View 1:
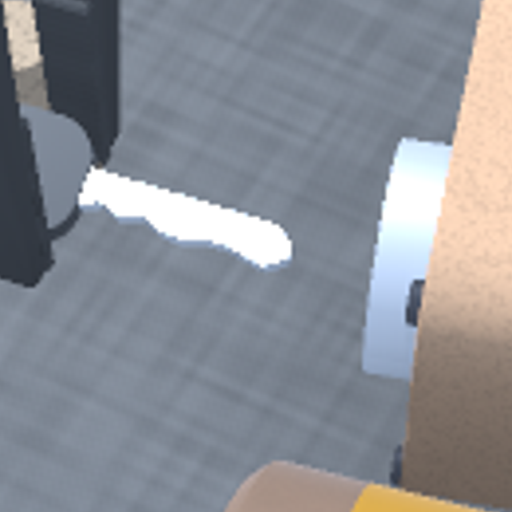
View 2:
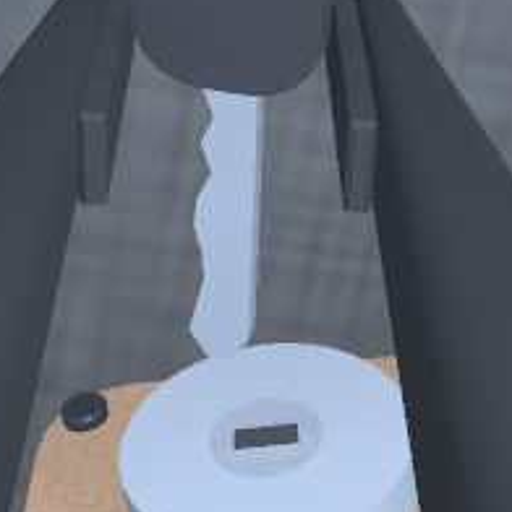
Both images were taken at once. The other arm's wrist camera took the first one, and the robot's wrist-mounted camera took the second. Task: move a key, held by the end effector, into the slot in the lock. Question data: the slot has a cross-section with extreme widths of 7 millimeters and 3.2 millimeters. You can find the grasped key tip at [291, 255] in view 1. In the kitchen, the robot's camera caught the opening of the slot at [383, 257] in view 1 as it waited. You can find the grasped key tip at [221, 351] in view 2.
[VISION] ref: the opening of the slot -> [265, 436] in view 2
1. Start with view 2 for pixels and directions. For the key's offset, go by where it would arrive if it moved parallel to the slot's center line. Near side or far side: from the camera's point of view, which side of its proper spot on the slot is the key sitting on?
Near side

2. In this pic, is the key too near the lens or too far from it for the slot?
Too near

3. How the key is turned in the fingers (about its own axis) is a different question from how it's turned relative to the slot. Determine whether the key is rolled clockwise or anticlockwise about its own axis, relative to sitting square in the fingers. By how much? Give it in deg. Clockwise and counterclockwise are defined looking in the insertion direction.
16° clockwise

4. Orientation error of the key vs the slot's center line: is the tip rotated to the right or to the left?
Left

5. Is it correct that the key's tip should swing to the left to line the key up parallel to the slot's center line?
No

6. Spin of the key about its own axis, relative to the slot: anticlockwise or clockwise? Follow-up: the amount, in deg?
16° clockwise

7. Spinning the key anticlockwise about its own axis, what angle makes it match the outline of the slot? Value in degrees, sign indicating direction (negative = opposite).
+16

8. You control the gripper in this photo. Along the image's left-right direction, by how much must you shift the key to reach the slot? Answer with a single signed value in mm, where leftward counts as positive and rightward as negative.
-3 mm

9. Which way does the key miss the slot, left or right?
left

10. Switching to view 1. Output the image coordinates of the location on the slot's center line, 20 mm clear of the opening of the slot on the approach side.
[243, 235]

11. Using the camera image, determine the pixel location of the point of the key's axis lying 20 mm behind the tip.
[157, 214]

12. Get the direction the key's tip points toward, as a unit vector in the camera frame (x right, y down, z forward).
[0.93, 0.33, -0.15]

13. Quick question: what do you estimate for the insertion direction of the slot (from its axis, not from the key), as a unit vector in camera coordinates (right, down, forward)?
[0.98, 0.18, -0.09]

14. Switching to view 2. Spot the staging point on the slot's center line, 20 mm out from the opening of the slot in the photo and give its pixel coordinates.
[241, 281]

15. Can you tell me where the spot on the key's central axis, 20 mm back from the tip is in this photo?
[226, 184]

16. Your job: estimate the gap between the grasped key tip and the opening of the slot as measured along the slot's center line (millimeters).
13

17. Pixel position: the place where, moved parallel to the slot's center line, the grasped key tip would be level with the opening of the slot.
[237, 446]

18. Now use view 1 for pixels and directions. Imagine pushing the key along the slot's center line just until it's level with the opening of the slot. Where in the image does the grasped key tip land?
[380, 270]

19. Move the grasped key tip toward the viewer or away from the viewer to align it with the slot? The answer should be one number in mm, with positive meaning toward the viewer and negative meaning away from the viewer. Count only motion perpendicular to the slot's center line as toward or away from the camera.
-3

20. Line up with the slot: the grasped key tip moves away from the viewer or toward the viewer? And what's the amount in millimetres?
3 mm away
